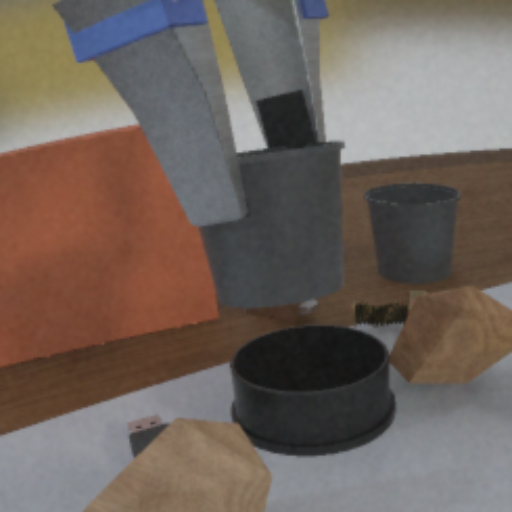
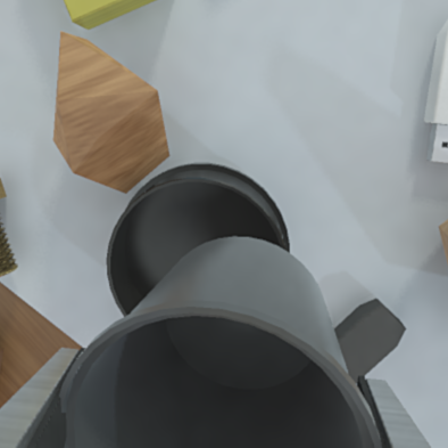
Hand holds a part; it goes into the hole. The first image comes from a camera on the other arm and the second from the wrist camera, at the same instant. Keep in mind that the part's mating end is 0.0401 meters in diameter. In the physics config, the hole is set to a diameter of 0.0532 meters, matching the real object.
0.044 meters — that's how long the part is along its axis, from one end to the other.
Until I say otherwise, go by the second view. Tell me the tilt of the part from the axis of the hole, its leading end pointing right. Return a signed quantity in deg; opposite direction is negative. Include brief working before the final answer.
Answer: Leading end at (241, 315)
30 mm back along its center line: (223, 399)
If it were straight, that would be at (238, 386)
The difference has a component of 12.5 px left
At about 5.59 px/mm, that's 12.5 / 5.59 = 2.2 mm
Its tail end leans asin(2.2 / 30) = 4° that way, so its leading end points right
Final answer: +4
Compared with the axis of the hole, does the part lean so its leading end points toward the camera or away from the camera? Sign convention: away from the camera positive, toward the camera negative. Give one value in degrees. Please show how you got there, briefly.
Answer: Leading end at (241, 315)
30 mm back along its center line: (223, 399)
If it were straight, that would be at (238, 386)
The difference has a component of 16.6 px away from the camera
At about 5.2 px/mm, that's 16.6 / 5.2 = 3.2 mm
Its tail end leans asin(3.2 / 30) = 6° that way, so its leading end points toward the camera
Final answer: -6
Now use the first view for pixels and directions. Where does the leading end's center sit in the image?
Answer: (280, 290)
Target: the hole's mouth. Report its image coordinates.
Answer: (309, 355)
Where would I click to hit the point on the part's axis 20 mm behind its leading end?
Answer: (271, 228)
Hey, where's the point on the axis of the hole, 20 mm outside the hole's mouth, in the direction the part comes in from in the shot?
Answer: (304, 302)
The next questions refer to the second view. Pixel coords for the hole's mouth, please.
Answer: (195, 268)
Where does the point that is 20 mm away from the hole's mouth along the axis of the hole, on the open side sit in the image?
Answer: (186, 293)
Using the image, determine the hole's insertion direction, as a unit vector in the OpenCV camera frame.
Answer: [0.09, -0.11, 0.99]
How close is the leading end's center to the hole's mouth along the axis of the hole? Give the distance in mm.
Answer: 29.6 mm
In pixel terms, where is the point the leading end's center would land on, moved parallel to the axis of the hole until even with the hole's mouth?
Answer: (243, 274)
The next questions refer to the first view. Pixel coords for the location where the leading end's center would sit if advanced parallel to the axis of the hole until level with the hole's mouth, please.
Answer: (289, 373)
